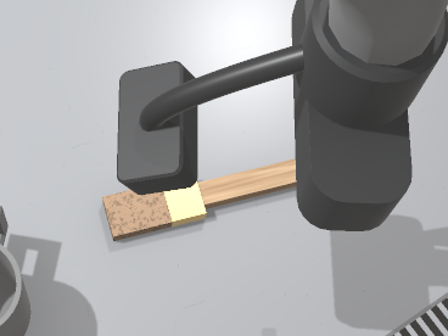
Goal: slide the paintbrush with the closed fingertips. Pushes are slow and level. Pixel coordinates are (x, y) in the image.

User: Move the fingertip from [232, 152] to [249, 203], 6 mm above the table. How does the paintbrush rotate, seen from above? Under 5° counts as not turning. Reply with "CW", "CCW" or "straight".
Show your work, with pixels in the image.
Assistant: In the image, it goes mostly down.
The center of mass is at [196, 197].
The push's line passes right of the center of mass.
Pushing down, right of the center of mass, turns it clockwise.
Answer: CW
